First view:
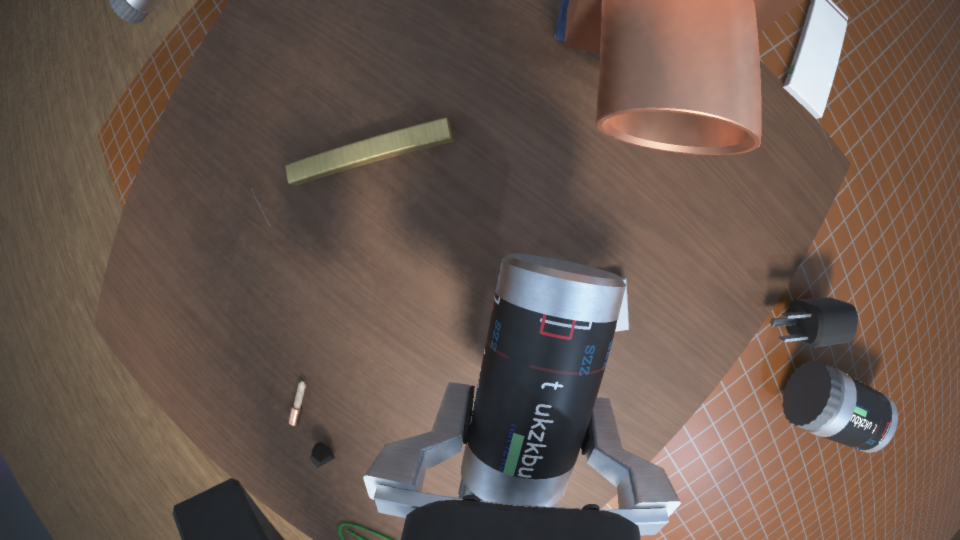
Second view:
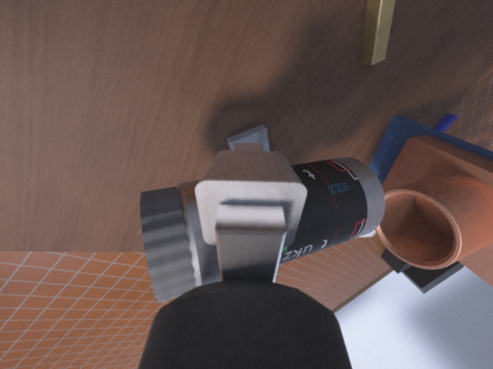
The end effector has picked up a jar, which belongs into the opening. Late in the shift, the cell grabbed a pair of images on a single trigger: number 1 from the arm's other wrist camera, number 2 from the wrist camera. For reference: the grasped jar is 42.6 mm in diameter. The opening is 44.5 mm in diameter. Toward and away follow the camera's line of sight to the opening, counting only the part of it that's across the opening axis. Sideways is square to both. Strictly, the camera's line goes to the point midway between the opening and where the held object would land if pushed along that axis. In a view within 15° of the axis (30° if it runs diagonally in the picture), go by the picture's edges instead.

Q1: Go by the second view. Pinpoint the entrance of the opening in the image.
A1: [408, 227]
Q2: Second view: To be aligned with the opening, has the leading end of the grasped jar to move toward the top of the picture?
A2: no
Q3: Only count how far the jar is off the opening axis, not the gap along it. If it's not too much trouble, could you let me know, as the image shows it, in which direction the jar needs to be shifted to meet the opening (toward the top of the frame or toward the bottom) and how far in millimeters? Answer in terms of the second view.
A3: Toward the bottom of the frame, 28 mm
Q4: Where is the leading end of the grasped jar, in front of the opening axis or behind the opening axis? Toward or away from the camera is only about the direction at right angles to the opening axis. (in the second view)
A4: in front
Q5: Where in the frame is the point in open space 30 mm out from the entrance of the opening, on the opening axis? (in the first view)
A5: [669, 232]
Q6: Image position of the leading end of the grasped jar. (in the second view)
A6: [349, 195]
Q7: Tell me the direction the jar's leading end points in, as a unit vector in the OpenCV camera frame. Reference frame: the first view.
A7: [0.18, -0.97, -0.14]
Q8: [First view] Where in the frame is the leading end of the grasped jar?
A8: [565, 265]
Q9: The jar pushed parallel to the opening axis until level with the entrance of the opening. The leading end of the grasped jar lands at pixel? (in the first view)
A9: [580, 130]
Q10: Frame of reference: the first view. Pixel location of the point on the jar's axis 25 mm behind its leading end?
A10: [549, 336]
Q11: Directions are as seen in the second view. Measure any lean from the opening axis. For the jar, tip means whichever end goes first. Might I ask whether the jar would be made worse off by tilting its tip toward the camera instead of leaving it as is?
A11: No
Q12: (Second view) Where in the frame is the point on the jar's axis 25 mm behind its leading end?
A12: [311, 204]
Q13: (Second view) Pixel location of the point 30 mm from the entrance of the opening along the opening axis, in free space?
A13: [373, 242]
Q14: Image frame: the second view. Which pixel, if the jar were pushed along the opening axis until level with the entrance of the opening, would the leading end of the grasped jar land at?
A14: [407, 177]
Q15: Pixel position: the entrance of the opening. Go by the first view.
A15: [678, 135]
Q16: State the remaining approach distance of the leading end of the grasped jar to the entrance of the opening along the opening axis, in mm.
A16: 46 mm
